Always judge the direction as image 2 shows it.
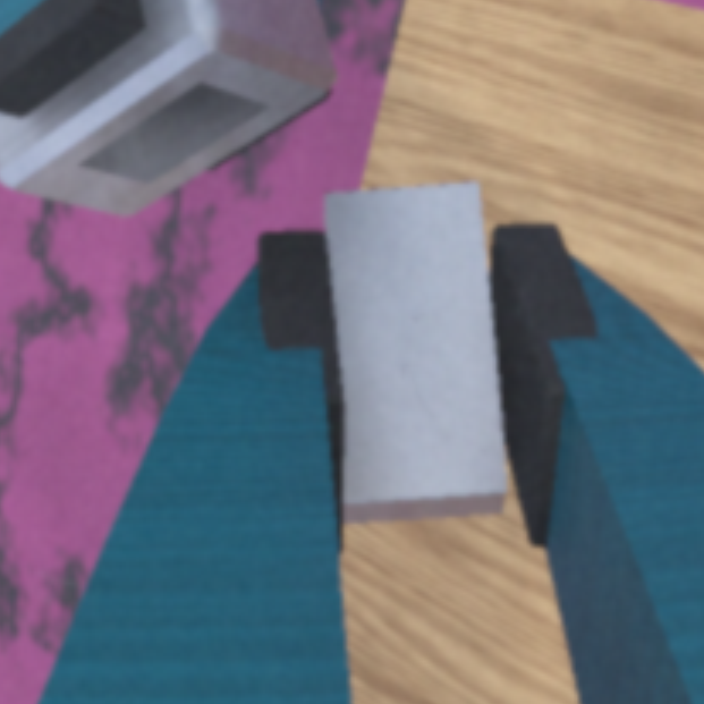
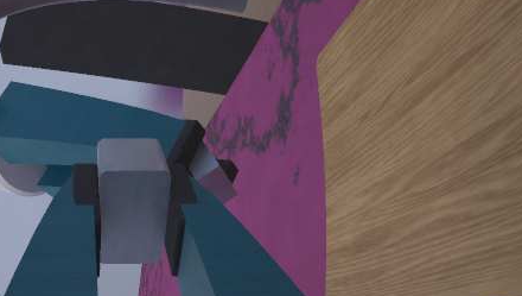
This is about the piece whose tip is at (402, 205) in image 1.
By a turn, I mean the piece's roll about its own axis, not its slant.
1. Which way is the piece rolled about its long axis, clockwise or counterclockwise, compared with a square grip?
Clockwise
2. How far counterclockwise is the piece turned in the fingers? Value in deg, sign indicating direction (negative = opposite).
-6
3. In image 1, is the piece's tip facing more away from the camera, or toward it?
Away
